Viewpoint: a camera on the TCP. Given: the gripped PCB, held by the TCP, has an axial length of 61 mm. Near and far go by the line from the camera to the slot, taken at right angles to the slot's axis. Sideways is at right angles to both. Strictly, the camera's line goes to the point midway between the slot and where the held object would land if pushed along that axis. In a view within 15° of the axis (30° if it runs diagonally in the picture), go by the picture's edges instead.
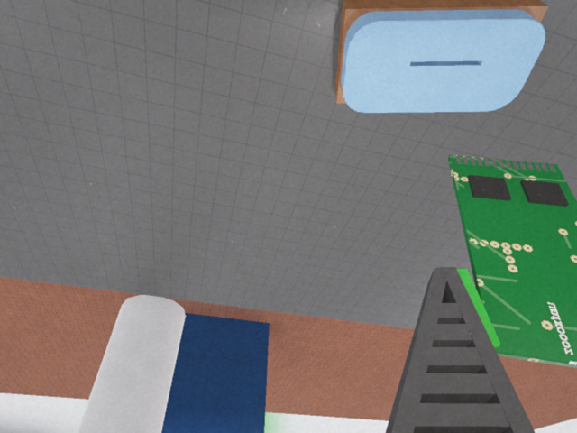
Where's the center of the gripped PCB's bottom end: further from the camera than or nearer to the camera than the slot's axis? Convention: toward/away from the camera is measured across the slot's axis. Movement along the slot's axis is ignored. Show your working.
Tip at [501, 161], slot at [445, 63]
Gap along the axis ≈ 67.1 mm
Pushed straight in, it lands at [438, 60]
Its miss has a component of 6.3 px nearer to the camera
Scale that way ≈ 1.99 px/mm
Offset = 6.3 / 1.99 = 3.2 mm
=> nearer

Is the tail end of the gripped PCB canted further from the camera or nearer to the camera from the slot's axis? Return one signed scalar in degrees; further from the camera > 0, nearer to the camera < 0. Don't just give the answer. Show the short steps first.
If it were straight, the gripped PCB would be seen about 48° from end-on
It's seen about 42° from end-on
Its tail end leans 48 - 42 = 6° nearer to the camera, so its tip points further from the camera
=> -6

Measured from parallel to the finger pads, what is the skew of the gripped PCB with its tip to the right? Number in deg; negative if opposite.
9

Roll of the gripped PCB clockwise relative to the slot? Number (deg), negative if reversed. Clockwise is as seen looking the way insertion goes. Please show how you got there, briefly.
Across its tip, its midline runs from [448, 156] to [555, 165]
Matched to the slot, that would run from [448, 156] to [555, 165]
So it's rolled about 0°
=> 0

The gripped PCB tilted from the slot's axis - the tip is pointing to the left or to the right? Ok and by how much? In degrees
7° right
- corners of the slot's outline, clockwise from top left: [410, 61], [482, 60], [480, 65], [409, 66]
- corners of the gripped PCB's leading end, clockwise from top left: [449, 154], [556, 163], [553, 168], [447, 158]
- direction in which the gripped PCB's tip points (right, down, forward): [0.16, -0.73, 0.66]
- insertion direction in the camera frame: [0.01, -0.74, 0.67]
